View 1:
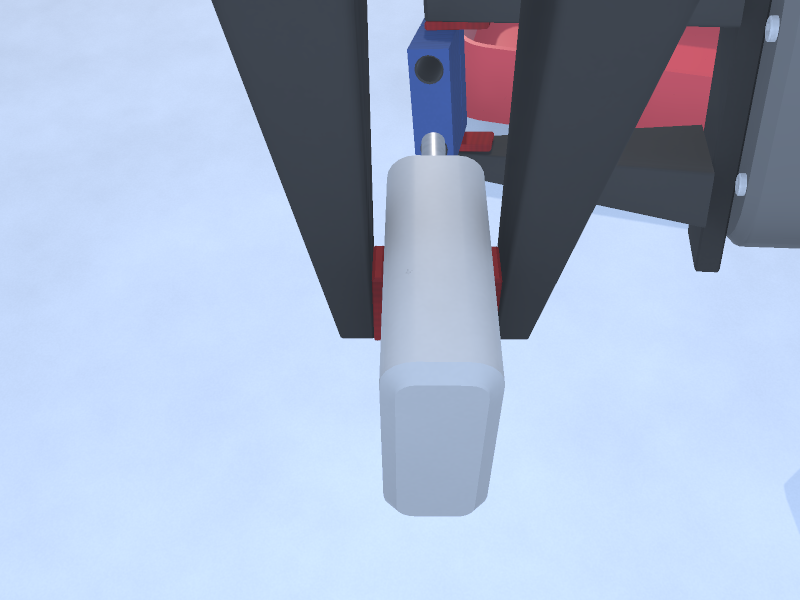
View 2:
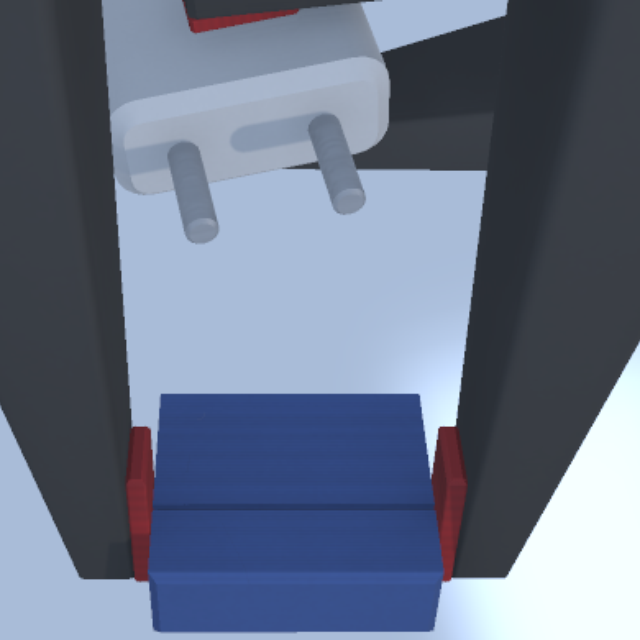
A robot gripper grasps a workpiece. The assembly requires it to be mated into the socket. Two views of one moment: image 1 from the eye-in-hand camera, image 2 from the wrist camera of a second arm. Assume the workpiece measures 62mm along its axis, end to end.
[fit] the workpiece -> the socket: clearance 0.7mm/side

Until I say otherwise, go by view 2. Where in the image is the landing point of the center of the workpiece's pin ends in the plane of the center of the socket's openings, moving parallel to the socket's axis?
(281, 390)
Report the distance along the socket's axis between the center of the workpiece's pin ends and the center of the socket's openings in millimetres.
32.2 mm
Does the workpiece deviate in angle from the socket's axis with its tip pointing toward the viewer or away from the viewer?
away
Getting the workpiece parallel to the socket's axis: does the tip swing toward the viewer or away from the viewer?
toward
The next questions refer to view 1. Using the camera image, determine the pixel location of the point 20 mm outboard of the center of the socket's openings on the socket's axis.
(416, 149)
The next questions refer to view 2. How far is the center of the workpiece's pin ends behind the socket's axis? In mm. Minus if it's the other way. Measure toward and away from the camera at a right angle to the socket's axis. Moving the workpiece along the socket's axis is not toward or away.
-5.1
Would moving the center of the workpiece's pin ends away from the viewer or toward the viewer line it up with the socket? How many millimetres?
5.1 mm away
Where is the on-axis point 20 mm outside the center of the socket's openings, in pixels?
(285, 312)
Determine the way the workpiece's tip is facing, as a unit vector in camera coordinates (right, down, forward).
[0.19, 0.82, -0.55]
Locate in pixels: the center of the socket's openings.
(289, 424)
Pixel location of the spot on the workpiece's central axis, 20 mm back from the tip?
(246, 116)
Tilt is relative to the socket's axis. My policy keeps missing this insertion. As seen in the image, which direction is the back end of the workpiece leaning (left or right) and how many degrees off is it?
Left, 10.4 degrees
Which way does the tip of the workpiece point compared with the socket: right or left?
Right
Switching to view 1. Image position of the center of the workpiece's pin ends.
(431, 181)
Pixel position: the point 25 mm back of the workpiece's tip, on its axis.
(434, 272)
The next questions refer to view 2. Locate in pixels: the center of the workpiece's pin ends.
(276, 219)
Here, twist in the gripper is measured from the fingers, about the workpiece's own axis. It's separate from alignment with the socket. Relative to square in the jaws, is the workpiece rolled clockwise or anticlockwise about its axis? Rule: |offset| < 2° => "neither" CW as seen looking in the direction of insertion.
neither
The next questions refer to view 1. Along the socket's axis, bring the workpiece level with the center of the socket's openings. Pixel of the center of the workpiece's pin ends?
(454, 115)
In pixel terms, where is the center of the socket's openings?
(431, 110)
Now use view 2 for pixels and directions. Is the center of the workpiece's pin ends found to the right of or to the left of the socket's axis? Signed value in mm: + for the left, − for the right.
0.8
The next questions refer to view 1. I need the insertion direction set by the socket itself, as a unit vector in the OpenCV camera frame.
[0.19, -0.60, 0.78]
